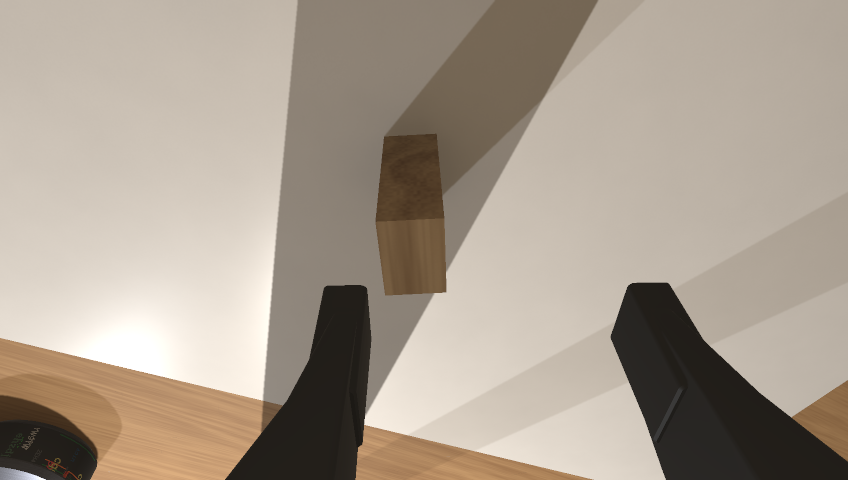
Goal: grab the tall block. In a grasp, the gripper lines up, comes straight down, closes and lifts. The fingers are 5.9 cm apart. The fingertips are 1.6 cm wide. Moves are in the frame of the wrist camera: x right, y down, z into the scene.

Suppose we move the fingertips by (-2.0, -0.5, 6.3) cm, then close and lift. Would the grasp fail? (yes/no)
yes

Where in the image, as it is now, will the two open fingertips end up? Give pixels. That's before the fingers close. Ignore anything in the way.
(332, 274) and (494, 272)
